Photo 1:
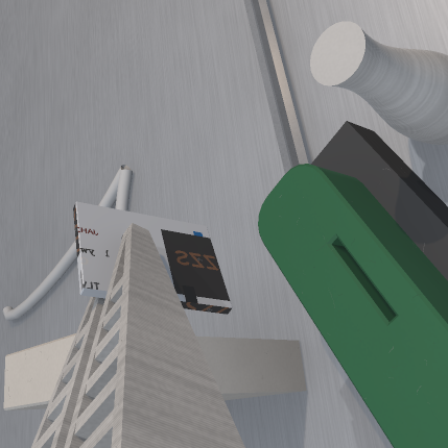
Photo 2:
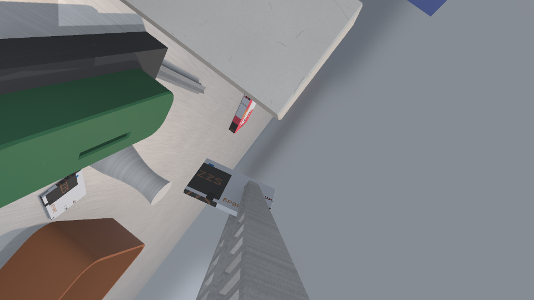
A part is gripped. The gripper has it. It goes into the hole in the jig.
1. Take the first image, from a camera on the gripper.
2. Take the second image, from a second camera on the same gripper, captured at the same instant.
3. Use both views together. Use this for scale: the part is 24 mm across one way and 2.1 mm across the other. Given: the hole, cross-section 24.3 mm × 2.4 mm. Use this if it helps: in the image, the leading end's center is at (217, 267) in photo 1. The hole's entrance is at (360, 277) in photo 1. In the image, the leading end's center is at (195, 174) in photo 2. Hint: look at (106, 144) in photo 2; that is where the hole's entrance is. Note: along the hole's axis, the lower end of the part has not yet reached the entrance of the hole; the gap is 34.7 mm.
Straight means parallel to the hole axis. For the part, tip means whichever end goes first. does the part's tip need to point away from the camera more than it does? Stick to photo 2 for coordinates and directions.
yes
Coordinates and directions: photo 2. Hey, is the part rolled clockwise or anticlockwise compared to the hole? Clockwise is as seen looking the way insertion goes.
Clockwise
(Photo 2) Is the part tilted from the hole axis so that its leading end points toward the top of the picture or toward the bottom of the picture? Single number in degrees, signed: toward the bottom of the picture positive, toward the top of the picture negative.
14
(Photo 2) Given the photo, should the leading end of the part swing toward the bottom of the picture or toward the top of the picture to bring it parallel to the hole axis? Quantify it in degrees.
Up, 14°
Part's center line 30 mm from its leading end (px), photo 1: (87, 246)
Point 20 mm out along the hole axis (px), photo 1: (305, 269)
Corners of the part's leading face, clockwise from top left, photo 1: (207, 226), (233, 308), (228, 314), (203, 232)
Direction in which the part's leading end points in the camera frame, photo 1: [0.91, 0.20, 0.37]
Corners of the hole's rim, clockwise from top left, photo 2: (81, 153), (129, 132), (128, 136), (79, 158)
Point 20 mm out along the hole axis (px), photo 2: (146, 175)
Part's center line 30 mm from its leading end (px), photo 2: (266, 205)
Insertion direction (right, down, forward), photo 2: [-0.79, -0.61, 0.07]
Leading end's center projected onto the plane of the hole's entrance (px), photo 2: (127, 120)
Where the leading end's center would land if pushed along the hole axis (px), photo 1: (318, 280)
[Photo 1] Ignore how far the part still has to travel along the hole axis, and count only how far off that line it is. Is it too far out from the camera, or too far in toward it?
Too far out from the camera, 12.1 mm.
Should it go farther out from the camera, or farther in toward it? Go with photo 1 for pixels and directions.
Farther in toward the camera, 12.1 mm.
